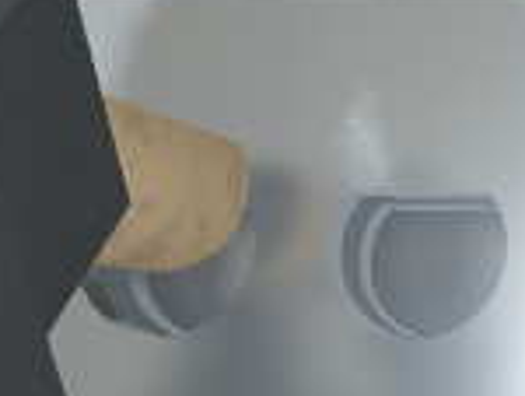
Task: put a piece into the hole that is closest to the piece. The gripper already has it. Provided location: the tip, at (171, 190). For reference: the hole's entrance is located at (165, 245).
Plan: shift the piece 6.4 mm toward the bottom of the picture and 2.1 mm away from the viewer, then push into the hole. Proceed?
No. Tilt the piece's rear end 5° toward the viewer, pivoting on its tip. Then make that move, and slide it straight in.
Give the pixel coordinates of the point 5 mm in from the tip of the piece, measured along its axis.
(150, 184)
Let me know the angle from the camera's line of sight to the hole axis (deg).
22°
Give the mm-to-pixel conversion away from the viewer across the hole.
8.1
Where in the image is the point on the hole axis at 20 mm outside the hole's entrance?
(90, 229)
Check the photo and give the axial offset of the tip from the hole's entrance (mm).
8.2 mm
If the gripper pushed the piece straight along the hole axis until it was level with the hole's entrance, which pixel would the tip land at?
(198, 198)
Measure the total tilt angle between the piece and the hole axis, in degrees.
5°
